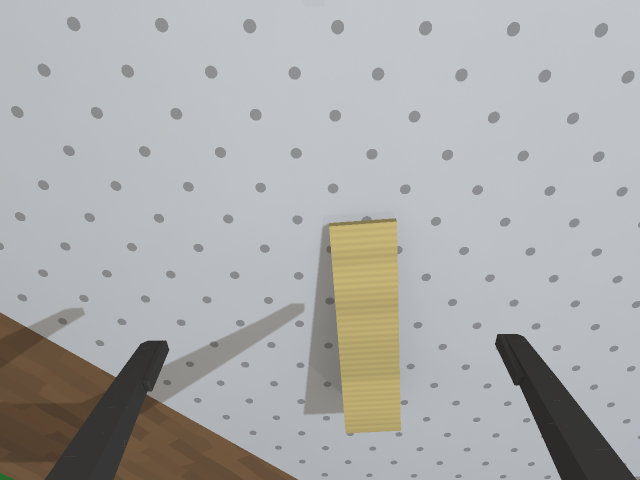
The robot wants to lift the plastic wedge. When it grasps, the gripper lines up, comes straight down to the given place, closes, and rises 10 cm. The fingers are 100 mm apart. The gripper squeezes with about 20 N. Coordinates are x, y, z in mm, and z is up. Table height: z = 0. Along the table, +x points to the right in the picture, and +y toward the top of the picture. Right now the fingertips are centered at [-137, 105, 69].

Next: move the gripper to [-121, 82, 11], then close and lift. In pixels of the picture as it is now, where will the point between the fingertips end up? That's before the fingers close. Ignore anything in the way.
[364, 285]

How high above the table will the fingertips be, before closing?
11 mm

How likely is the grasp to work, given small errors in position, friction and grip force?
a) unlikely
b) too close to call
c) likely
a

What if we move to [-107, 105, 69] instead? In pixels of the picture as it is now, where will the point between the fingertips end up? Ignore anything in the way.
[428, 341]

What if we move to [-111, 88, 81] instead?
[418, 412]

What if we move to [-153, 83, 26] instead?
[289, 306]

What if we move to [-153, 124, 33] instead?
[283, 228]

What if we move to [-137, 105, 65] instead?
[330, 333]

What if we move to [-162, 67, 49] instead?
[264, 376]

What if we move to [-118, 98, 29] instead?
[377, 282]

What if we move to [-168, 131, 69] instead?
[218, 271]
